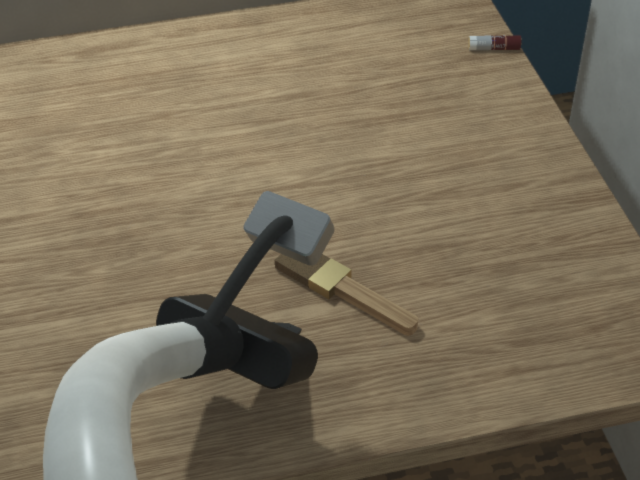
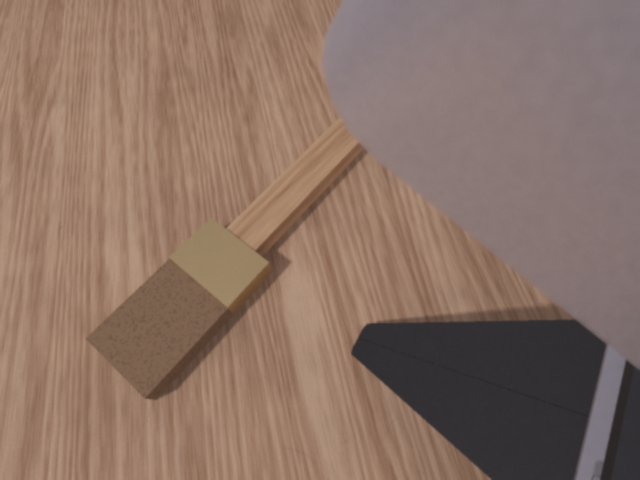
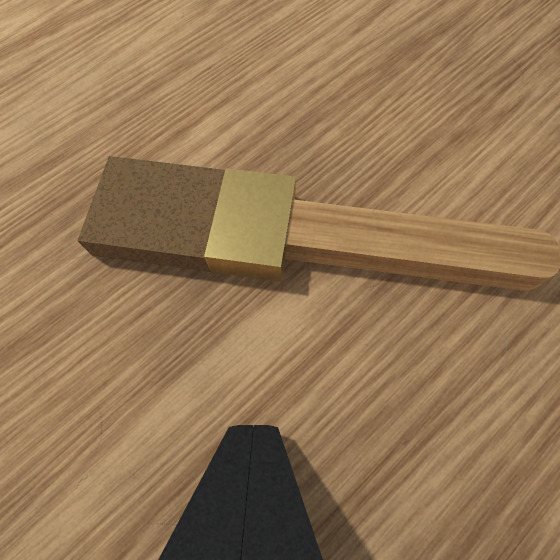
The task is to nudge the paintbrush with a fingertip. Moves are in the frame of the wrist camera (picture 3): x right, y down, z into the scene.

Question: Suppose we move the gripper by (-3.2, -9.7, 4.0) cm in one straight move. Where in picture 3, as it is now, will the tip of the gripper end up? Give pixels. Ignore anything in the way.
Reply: (179, 151)

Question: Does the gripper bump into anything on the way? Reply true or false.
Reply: true

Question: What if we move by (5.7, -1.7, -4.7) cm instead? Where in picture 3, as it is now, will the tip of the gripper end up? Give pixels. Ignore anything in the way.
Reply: (529, 427)

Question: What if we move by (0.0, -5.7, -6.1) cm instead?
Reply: (231, 211)
